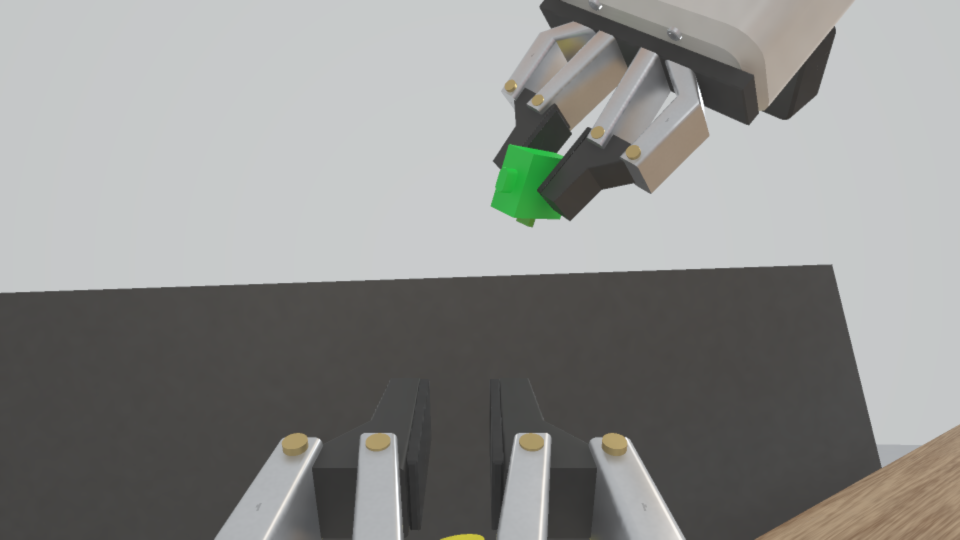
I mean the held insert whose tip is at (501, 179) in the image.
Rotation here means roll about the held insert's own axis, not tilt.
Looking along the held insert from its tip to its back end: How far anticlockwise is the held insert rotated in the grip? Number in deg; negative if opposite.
8
